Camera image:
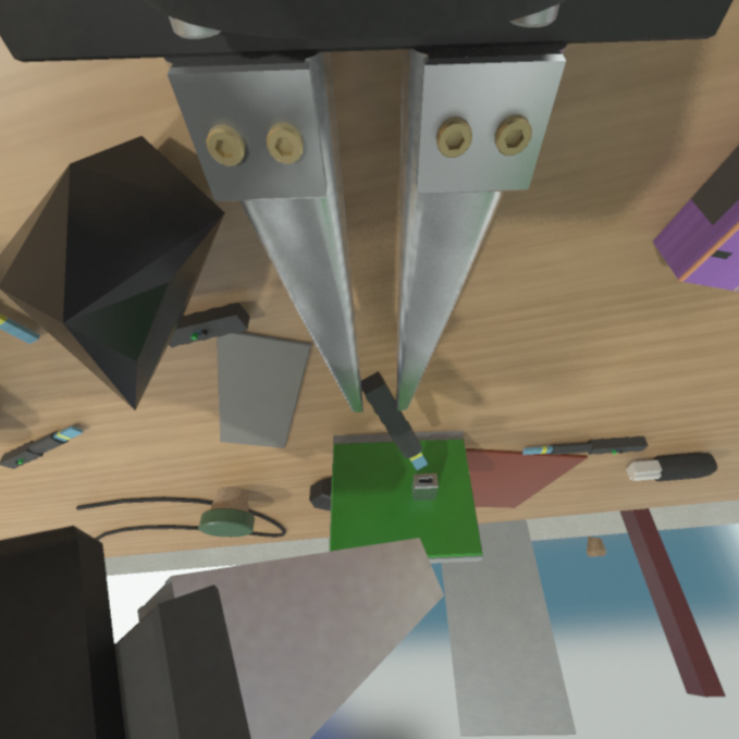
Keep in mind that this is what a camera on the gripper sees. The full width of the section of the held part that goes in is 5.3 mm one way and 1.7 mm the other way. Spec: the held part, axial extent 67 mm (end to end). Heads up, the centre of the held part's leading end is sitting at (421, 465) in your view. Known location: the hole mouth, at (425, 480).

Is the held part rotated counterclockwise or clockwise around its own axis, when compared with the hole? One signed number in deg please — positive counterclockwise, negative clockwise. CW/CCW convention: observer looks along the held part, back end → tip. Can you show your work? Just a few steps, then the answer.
Across its tip, its midline runs from (416, 468) to (426, 462)
Matched to the hole, that would run from (415, 466) to (427, 464)
So it's rolled about 20° counterclockwise
So: 20

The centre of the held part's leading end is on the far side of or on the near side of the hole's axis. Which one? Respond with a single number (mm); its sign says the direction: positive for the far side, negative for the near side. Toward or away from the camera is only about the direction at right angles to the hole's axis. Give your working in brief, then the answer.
Tip at (421, 465), hole at (425, 480)
Gap along the axis ≈ 7.0 mm
Pushed straight in, it lands at (420, 471)
Its miss has a component of 7.3 px to the far side
Scale that way ≈ 2.12 px/mm
Offset = 7.3 / 2.12 = 3.4 mm
So: 3.4

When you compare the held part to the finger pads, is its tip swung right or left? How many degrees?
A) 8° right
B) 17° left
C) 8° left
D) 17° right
D

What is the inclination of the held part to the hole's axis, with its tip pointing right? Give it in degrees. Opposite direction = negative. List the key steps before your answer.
Tip at (421, 465)
50 mm back along its center line: (387, 409)
If it were straight, that would be at (431, 405)
The difference has a component of 42.2 px left
At about 2.99 px/mm, that's 42.2 / 2.99 = 14.1 mm
Its back end leans asin(14.1 / 50) = 16° that way, so its tip points right
So: 16

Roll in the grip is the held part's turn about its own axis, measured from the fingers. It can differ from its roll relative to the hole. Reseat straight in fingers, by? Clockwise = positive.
+20°

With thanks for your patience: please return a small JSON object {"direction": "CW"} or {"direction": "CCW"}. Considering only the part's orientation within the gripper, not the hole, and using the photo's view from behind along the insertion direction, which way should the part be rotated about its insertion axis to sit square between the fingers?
{"direction": "CW"}

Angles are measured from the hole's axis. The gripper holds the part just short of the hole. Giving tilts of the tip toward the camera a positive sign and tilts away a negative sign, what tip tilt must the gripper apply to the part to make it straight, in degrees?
+4°

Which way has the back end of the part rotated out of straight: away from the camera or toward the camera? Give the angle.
Toward the camera, 4°
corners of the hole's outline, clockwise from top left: (419, 478), (432, 477), (432, 482), (419, 483)
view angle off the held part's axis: 26°
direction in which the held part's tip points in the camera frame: [0.31, 0.54, 0.79]
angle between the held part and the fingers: 17°
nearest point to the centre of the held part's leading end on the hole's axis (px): (427, 474)
